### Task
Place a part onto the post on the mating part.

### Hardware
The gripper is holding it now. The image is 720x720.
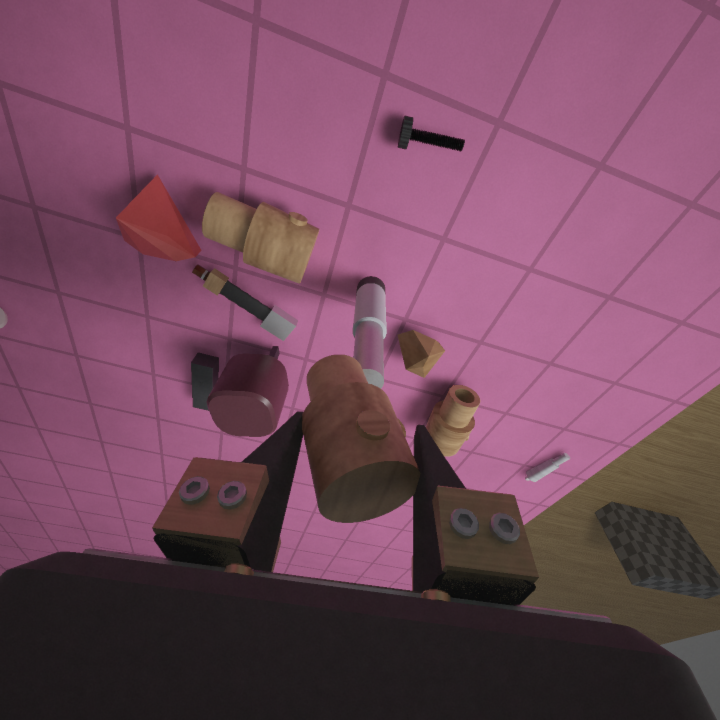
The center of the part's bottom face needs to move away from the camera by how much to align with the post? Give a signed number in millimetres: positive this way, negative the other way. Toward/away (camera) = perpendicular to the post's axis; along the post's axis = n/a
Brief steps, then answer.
Leading end at (334, 376), post at (367, 381)
Gap along the axis ≈ 3.4 mm
Pushed straight on, it lands at (335, 371)
Its miss has a component of 7.4 px nearer to the camera
Scale that way ≈ 1.85 px/mm
Offset = 7.4 / 1.85 = 4.0 mm
=> 4.0
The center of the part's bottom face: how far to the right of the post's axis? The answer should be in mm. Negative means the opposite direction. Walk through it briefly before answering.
Leading end at (334, 376), post at (367, 381)
Gap along the axis ≈ 3.4 mm
Pushed straight on, it lands at (335, 371)
Its miss has a component of 32.8 px to the left
Scale that way ≈ 2.47 px/mm
Offset = 32.8 / 2.47 = 13.3 mm
=> -13.3
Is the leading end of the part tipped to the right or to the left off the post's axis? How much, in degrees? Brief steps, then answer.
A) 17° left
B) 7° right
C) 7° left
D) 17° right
Leading end at (334, 376)
50 mm back along its center line: (370, 492)
If it were straight, that would be at (315, 496)
The difference has a component of 54.1 px to the right
At about 3.61 px/mm, that's 54.1 / 3.61 = 15.0 mm
Its back end leans asin(15.0 / 50) = 17° that way, so its leading end points to the left
=> A
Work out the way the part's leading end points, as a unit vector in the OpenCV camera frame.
[-0.26, -0.61, 0.75]
